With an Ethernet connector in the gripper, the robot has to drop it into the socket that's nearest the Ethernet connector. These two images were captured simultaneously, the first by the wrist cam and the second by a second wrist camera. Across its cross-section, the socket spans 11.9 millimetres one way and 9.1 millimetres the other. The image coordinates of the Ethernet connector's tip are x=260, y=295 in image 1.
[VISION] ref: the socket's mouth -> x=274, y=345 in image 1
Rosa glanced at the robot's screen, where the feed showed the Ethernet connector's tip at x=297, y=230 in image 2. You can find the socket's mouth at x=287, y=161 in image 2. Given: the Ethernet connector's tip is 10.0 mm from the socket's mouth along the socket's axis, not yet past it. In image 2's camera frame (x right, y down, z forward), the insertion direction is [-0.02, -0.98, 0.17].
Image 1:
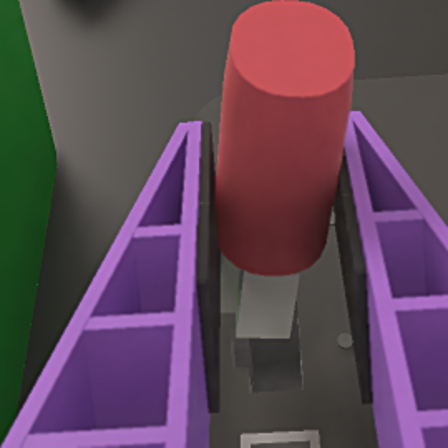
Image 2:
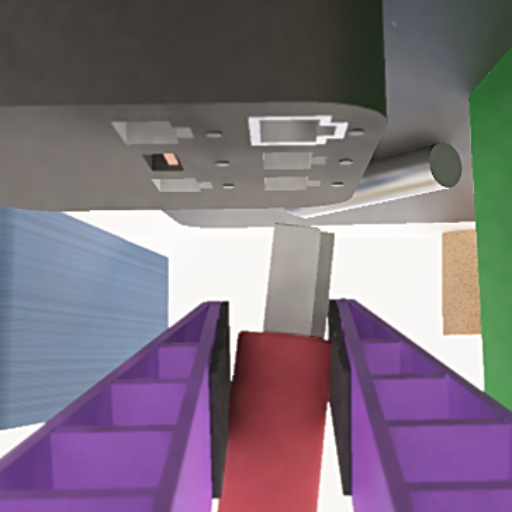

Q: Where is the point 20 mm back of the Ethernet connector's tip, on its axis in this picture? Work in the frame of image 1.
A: x=272, y=199
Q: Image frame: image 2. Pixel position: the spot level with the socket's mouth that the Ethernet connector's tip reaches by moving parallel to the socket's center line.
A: x=295, y=162
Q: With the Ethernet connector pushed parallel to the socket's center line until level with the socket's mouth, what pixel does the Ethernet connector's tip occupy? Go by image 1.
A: x=264, y=337
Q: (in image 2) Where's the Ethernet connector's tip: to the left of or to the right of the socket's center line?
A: Right
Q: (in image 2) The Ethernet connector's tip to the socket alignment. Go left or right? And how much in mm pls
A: 1 mm left
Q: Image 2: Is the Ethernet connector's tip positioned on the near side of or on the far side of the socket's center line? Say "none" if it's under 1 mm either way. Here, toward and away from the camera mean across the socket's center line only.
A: Far side
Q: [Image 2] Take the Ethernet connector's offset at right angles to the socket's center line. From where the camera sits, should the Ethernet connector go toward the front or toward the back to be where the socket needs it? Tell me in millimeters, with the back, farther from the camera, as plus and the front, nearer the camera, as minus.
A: -1 mm
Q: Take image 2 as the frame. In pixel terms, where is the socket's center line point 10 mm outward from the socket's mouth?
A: x=288, y=229
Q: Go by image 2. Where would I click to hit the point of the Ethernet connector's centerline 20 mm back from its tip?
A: x=282, y=370
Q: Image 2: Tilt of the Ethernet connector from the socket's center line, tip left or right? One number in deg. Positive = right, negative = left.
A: 7.1
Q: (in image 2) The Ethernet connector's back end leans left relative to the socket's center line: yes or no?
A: Yes
